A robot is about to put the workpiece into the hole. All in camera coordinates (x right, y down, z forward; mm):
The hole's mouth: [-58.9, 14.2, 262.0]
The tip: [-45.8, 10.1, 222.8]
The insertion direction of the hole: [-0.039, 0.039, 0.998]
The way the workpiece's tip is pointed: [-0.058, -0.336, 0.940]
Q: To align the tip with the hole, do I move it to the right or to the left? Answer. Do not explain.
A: Left

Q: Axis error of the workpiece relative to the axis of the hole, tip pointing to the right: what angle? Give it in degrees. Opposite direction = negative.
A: -1.2

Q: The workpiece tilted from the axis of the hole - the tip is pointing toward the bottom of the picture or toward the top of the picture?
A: Up

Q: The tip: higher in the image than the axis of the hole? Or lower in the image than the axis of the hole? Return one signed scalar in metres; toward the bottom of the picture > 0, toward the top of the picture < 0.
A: -0.003
